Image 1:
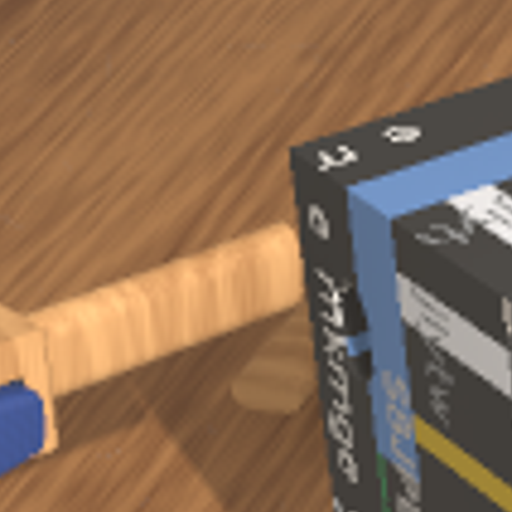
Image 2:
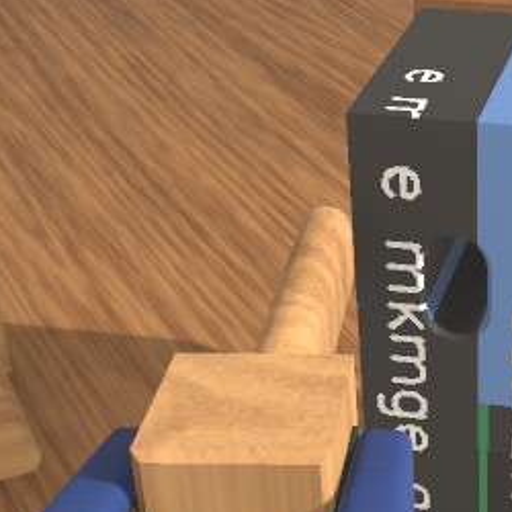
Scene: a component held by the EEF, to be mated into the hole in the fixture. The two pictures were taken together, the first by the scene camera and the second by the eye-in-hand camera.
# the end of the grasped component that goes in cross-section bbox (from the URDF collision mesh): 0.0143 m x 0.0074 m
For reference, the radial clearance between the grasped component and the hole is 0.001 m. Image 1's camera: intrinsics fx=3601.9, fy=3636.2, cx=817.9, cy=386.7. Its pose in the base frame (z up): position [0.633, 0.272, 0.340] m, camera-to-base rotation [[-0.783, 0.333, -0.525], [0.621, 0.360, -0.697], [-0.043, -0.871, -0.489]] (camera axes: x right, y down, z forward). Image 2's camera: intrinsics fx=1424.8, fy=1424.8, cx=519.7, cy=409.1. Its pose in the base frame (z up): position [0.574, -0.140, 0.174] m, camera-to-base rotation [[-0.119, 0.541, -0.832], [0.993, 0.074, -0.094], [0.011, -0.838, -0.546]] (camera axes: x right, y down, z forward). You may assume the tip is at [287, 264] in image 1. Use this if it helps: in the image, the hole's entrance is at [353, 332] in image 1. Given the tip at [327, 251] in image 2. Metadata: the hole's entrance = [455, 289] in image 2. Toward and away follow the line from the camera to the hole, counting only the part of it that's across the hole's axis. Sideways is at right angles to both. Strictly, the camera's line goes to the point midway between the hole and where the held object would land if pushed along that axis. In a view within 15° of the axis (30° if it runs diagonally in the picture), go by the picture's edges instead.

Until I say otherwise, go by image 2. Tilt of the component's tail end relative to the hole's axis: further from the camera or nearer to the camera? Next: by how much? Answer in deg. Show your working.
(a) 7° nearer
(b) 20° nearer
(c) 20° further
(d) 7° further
If it were straight, the component would be seen about 32° from end-on
It's seen about 25° from end-on
Its tail end leans 32 - 25 = 7° nearer to the camera, so its tip points further from the camera
Answer: a
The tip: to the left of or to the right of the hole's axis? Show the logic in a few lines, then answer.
Tip at [327, 251], hole at [455, 289]
Gap along the axis ≈ 1.0 mm
Pushed straight in, it lands at [329, 248]
Its miss has a component of 129.9 px to the left
Scale that way ≈ 6.82 px/mm
Offset = 129.9 / 6.82 = 19.0 mm
Answer: left
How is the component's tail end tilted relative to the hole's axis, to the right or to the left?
right
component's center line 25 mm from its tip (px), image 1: [158, 312]
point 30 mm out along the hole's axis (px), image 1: [182, 393]
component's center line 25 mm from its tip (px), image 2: [304, 327]
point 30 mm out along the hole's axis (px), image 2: [408, 396]
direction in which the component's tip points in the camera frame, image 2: [0.01, -0.50, 0.87]
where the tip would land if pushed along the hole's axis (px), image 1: [292, 262]
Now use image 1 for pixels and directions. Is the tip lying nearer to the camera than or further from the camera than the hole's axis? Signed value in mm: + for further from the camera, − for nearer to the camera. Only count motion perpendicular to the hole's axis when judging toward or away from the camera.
14.0
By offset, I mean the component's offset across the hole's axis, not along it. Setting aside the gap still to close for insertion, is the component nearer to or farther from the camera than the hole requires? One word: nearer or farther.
farther
